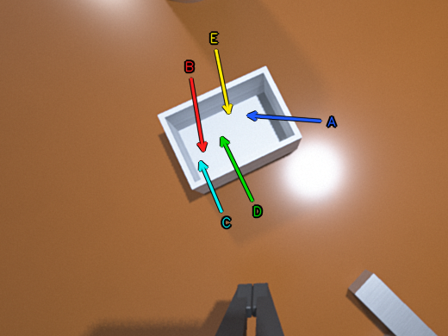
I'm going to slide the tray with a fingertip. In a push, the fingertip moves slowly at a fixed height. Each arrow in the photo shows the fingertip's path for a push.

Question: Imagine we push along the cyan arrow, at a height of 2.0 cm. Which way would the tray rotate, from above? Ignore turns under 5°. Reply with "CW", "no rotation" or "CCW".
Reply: CW

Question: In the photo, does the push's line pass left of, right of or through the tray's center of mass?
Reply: Left of it

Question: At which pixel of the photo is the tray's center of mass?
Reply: (233, 134)

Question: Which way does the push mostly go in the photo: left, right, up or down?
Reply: up

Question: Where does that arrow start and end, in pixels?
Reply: From (221, 211) to (200, 162)
